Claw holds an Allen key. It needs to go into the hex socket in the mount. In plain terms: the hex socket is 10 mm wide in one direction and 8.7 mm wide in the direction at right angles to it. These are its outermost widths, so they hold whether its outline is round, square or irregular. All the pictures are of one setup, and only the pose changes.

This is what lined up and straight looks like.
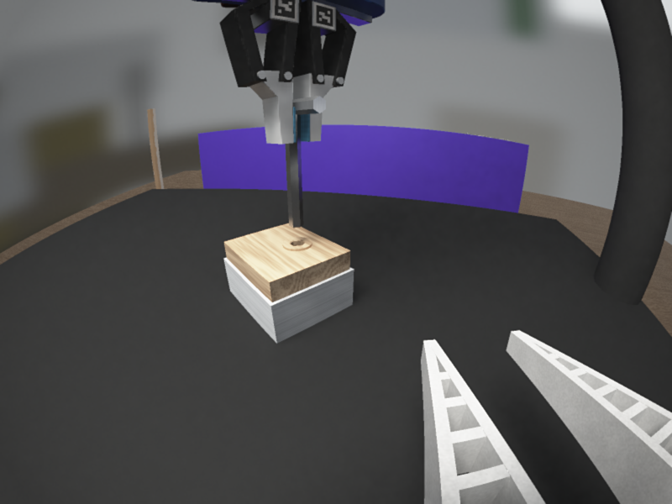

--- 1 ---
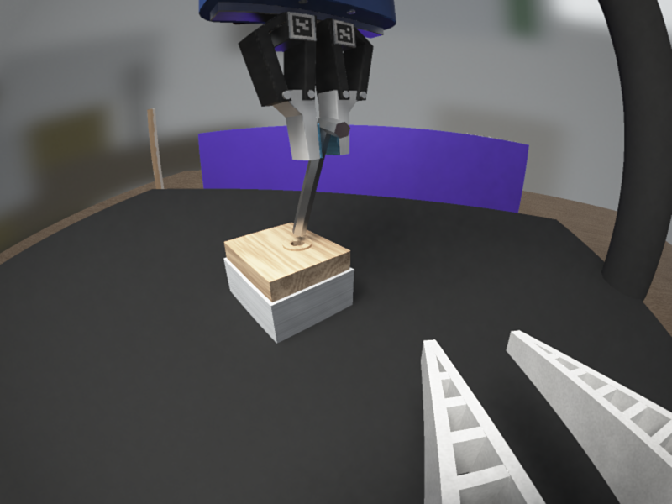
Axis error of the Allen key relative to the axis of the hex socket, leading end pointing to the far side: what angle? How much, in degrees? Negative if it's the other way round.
3.0
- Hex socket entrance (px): (297, 242)
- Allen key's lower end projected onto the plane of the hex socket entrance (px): (298, 239)

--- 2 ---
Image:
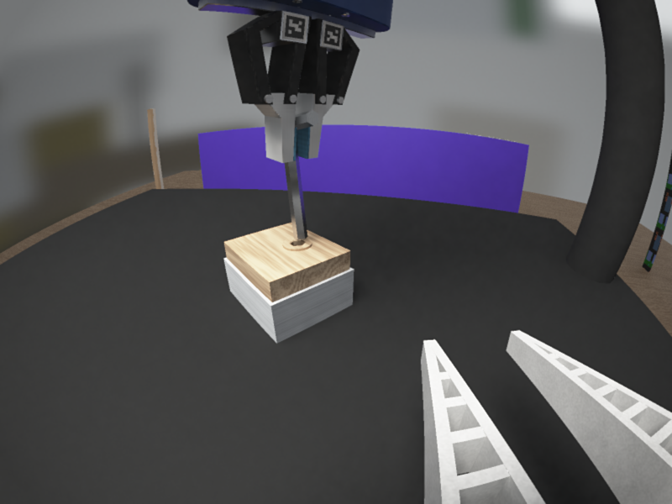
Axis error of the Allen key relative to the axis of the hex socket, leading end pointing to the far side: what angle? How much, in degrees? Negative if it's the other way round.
-7.2
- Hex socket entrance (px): (297, 242)
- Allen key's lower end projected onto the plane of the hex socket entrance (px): (301, 241)

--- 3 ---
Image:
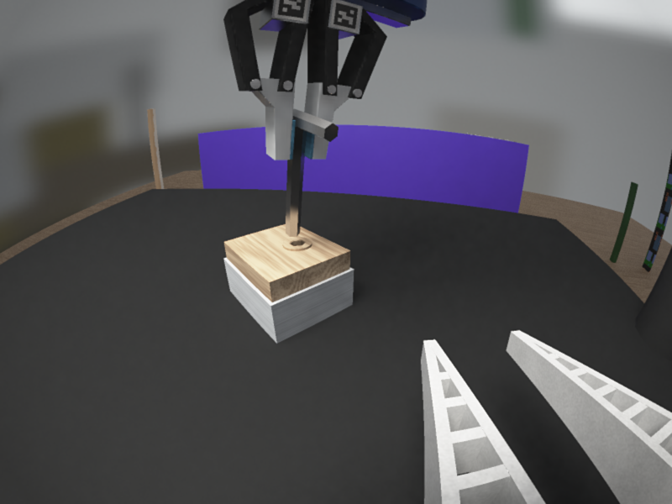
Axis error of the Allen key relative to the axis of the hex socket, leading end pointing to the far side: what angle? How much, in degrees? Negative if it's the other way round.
15.2
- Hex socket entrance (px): (297, 242)
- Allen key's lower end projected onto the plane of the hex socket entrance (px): (293, 244)

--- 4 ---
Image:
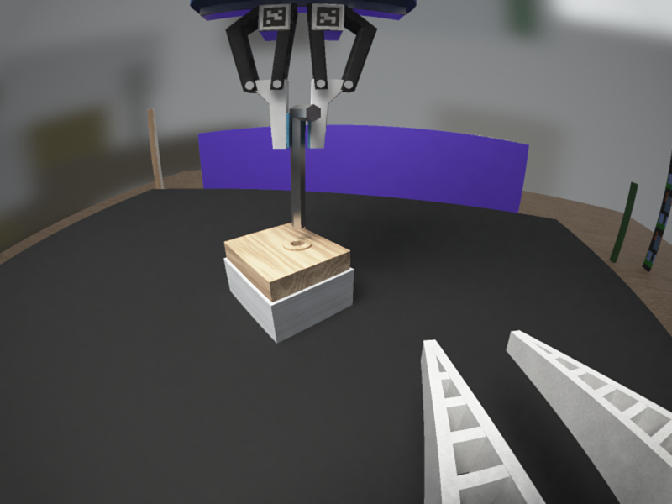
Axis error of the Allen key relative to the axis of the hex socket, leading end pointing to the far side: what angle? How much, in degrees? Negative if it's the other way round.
2.4
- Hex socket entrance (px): (297, 242)
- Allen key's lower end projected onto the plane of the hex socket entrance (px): (299, 239)

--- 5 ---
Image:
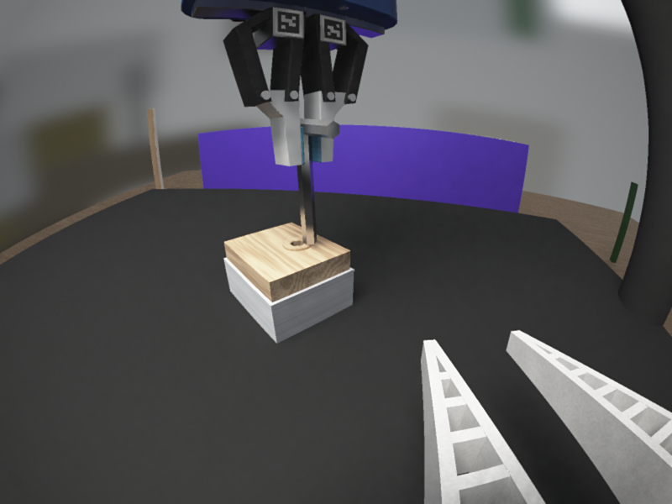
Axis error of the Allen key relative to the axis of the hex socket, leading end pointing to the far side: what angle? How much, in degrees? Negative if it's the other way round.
5.3
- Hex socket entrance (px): (297, 242)
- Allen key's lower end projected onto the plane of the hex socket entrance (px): (310, 243)
